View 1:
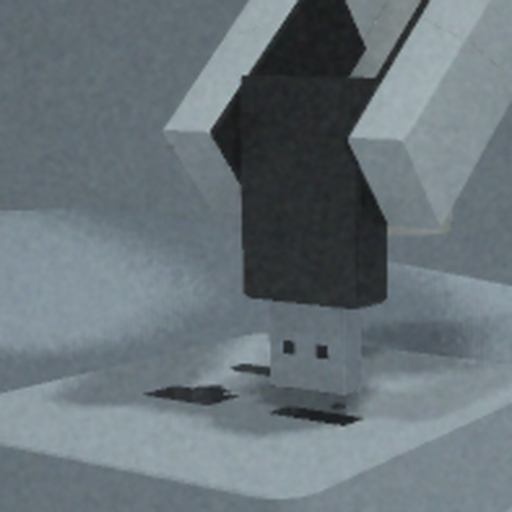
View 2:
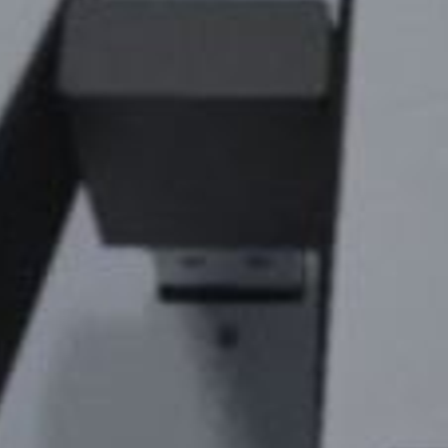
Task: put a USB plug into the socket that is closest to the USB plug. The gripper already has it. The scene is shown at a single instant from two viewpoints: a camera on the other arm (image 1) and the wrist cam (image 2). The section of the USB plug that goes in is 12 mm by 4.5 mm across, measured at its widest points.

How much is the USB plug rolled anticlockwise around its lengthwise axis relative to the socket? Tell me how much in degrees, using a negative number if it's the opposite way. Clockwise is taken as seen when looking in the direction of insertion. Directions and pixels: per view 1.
0.0

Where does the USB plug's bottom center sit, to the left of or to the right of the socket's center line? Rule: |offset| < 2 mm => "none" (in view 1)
none
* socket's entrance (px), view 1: (316, 415)
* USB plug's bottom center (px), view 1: (315, 388)
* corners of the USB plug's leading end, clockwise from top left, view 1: (269, 386), (289, 380), (362, 390), (343, 397)
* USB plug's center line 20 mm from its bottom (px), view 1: (314, 239)
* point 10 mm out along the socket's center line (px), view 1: (315, 343)
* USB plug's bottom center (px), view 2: (230, 258)
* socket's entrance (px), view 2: (232, 273)
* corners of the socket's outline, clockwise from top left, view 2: (161, 243), (306, 244), (304, 304), (155, 303)
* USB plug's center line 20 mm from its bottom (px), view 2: (215, 165)
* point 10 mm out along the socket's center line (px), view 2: (224, 230)
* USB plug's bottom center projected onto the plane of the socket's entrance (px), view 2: (233, 274)
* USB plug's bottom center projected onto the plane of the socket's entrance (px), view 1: (315, 415)
